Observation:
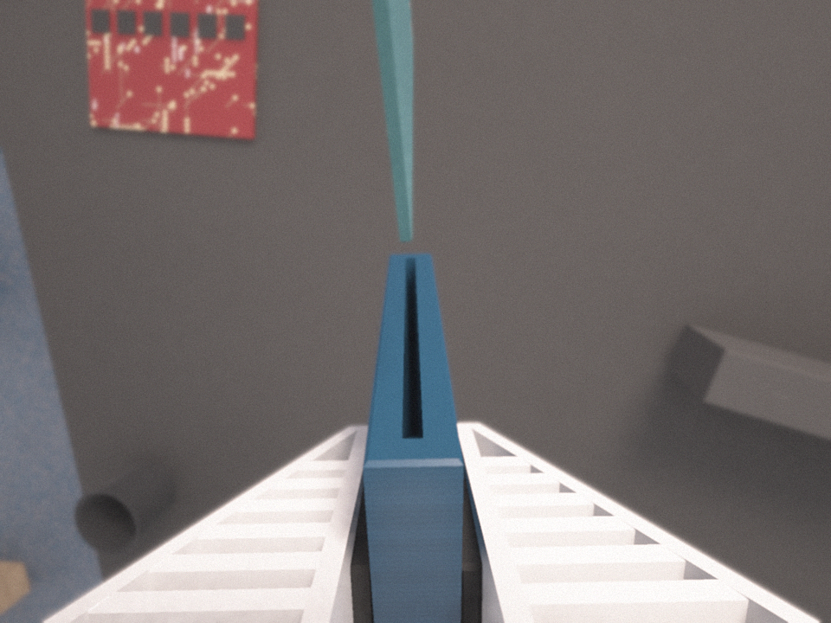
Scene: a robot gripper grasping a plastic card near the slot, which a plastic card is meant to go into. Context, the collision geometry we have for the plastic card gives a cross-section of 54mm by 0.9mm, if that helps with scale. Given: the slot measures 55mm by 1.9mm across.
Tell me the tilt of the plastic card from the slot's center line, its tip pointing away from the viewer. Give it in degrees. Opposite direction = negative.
20
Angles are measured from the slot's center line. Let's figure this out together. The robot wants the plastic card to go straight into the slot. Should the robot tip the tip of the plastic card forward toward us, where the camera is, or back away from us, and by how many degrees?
Forward toward us, 20 degrees.
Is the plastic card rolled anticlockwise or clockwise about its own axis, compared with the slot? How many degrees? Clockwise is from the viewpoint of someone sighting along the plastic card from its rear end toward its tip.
2° clockwise
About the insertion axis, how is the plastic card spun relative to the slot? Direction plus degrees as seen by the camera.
CW 2°
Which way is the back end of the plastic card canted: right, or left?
It's canted left.
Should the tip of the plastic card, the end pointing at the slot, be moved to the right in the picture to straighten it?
No
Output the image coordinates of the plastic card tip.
(408,110)
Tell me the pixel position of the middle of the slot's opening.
(411,315)
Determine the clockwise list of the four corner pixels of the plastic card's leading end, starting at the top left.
(407,47), (413,47), (412,232), (400,233)
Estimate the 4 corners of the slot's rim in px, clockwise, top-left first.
(405,258), (415,258), (423,434), (402,435)
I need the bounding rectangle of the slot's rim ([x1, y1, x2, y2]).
[402, 258, 423, 435]
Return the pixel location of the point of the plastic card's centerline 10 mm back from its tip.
(400,13)
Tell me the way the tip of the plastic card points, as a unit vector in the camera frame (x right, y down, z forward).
[0.08, 0.74, 0.67]
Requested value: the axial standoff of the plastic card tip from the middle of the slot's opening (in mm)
26.1
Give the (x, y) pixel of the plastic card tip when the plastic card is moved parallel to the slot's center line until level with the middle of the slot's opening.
(413,315)
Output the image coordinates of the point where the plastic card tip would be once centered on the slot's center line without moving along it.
(405,110)
